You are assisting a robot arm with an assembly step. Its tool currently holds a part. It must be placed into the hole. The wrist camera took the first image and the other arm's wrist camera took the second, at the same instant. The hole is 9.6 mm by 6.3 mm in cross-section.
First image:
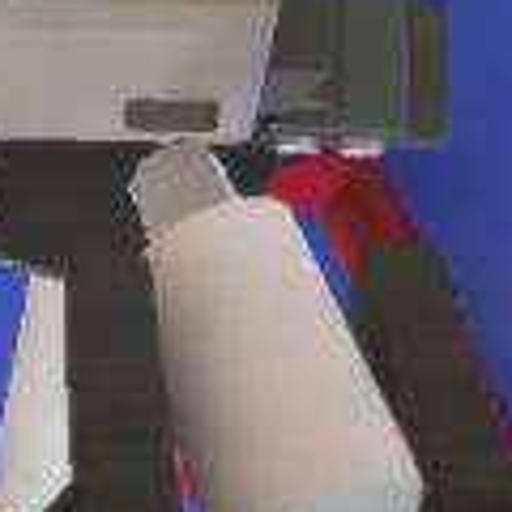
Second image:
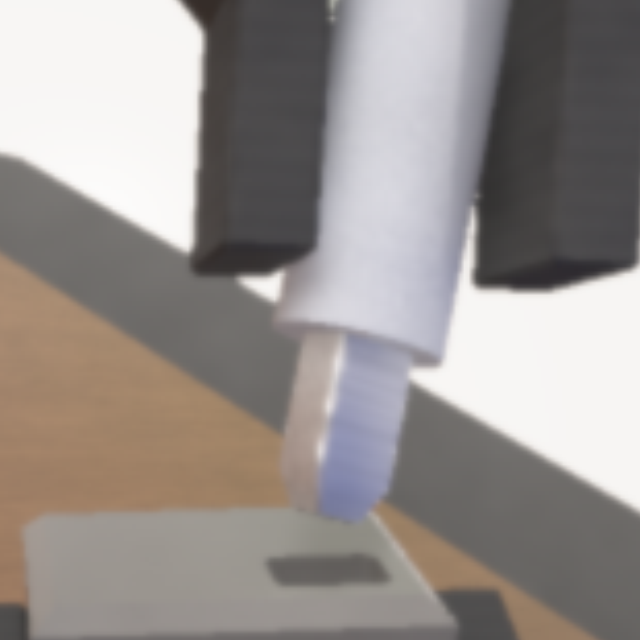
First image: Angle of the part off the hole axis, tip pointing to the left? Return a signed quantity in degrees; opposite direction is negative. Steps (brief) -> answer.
Tip at (168, 158)
30 mm back along its center line: (262, 387)
If it were straight, that would be at (170, 462)
The difference has a component of 90.1 px to the right
At about 12.04 px/mm, that's 90.1 / 12.04 = 7.5 mm
Its tail end leans asin(7.5 / 30) = 14° that way, so its tip points to the left
Answer: 14
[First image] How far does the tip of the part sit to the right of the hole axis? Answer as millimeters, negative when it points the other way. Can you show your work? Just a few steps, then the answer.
Tip at (168, 158), hole at (171, 116)
Gap along the axis ≈ 4.7 mm
Pushed straight in, it lands at (168, 116)
Its miss has a component of 3.3 px to the left
Scale that way ≈ 10.11 px/mm
Offset = 3.3 / 10.11 = 0.3 mm
Answer: -0.3
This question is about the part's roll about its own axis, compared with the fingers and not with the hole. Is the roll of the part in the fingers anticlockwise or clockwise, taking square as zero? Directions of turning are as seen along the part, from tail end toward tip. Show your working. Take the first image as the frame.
Across its tip, its midline runs from (146, 171) to (191, 144)
Square in the fingers, that would run from (143, 161) to (194, 154)
So it's rolled about 31° anticlockwise
Answer: Anticlockwise
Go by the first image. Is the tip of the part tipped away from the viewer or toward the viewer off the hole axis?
Away
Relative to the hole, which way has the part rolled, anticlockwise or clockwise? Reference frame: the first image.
Anticlockwise
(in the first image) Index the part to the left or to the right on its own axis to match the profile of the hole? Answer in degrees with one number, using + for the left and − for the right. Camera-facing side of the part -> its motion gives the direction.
-30
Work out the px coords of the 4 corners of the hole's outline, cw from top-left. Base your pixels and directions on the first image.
(124, 98), (223, 101), (217, 133), (122, 130)
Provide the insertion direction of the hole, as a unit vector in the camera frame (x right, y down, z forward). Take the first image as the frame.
[0.03, -0.85, 0.53]
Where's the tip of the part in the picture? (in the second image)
(326, 516)
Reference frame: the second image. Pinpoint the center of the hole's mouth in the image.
(327, 569)
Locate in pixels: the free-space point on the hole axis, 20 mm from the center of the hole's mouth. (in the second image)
(340, 332)
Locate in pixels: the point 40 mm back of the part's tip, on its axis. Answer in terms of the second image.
(417, 41)
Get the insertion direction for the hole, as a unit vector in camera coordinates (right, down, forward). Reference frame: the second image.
[0.03, 0.94, 0.34]
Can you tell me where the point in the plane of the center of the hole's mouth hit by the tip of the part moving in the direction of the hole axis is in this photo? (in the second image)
(323, 570)
